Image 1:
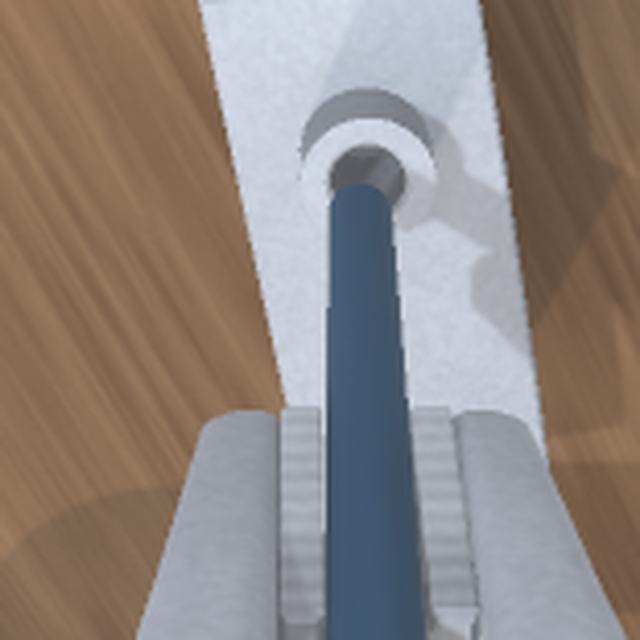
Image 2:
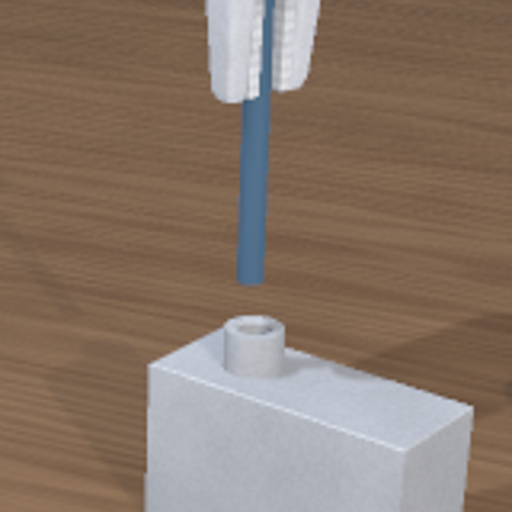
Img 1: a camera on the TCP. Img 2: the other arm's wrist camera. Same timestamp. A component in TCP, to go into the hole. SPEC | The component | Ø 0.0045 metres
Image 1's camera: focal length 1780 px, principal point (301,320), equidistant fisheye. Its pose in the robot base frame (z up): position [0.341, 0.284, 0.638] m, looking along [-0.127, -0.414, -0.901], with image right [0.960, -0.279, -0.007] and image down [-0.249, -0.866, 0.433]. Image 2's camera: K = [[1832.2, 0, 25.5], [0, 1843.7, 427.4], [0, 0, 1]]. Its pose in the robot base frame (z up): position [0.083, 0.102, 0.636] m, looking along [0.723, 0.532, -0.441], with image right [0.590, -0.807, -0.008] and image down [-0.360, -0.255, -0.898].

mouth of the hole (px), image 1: (368,182)
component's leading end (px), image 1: (360,213)
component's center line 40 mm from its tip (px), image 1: (371,514)
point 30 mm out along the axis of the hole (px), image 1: (382,367)
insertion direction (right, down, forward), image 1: [0.01, -0.43, 0.90]
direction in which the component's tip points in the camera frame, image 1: [0.02, -0.42, 0.91]
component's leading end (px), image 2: (250,280)
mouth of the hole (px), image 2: (255,327)
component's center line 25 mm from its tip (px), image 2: (255,131)
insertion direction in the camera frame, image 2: [0.01, 0.90, 0.44]
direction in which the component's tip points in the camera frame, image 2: [0.02, 0.90, 0.44]
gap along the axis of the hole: 8 mm
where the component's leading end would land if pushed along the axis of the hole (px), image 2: (247,326)
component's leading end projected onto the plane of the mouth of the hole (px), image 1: (357,171)
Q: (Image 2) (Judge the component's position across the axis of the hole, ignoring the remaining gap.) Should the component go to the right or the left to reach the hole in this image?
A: The right
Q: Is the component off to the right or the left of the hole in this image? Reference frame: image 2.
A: The left
